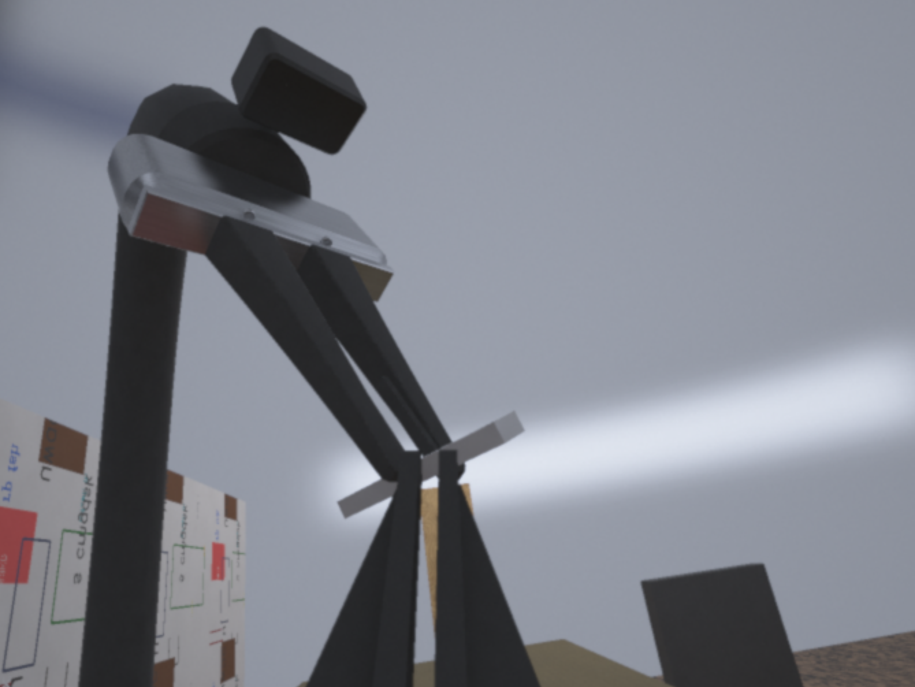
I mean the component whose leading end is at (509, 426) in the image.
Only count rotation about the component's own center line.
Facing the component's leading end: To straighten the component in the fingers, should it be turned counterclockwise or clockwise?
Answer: Clockwise
